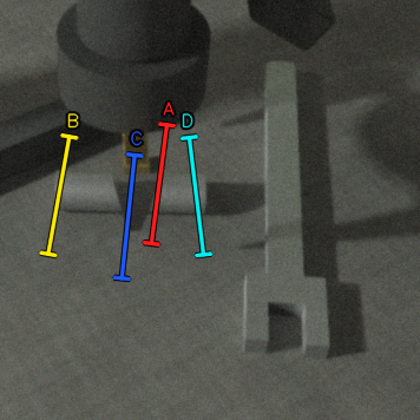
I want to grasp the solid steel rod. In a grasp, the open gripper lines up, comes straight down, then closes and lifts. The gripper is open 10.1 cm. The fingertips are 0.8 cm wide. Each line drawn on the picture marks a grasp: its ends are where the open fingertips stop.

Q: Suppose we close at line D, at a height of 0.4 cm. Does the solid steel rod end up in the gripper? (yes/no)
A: yes
